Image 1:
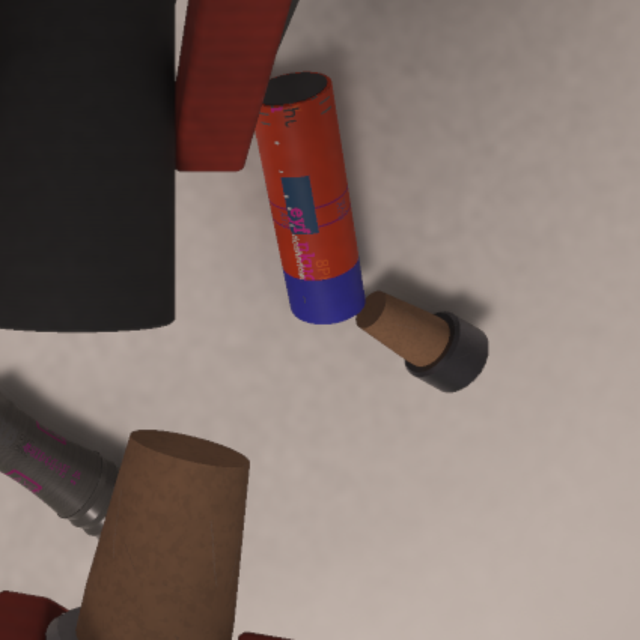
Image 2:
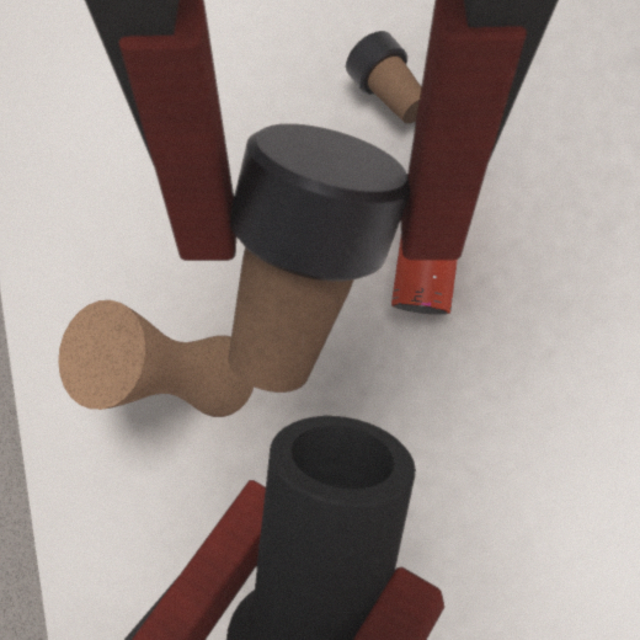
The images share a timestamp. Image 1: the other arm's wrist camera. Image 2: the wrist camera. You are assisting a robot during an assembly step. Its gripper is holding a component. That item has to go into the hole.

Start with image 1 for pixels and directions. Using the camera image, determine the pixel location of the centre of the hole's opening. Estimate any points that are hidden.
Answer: (71, 320)
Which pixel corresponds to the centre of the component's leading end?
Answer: (189, 447)
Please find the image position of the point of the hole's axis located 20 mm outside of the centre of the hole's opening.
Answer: (72, 501)
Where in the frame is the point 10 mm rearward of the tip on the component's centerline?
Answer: (170, 540)
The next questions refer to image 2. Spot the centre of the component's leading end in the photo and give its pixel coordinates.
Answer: (268, 365)
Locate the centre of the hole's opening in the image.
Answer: (342, 455)
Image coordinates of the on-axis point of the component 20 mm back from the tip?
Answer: (303, 250)
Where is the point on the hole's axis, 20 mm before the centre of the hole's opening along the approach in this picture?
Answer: (360, 340)
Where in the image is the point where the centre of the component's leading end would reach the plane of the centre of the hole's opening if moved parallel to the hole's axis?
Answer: (261, 435)
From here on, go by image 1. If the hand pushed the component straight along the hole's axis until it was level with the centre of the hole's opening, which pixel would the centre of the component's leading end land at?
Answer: (189, 326)
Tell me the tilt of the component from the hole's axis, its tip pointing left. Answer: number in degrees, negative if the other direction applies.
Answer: -11
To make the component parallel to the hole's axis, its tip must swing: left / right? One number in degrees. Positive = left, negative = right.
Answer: 11
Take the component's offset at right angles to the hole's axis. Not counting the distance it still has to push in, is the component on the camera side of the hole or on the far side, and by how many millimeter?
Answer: On the camera side, 4 mm.
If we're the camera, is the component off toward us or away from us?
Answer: toward us
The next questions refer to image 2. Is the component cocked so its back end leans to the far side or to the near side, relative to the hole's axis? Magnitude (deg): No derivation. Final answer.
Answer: near side, 6 degrees
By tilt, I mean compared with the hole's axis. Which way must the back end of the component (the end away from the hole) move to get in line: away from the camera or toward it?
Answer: Away from the camera
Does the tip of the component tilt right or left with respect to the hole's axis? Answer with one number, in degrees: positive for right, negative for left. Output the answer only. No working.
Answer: -9
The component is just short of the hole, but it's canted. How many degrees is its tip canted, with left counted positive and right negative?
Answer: +9°
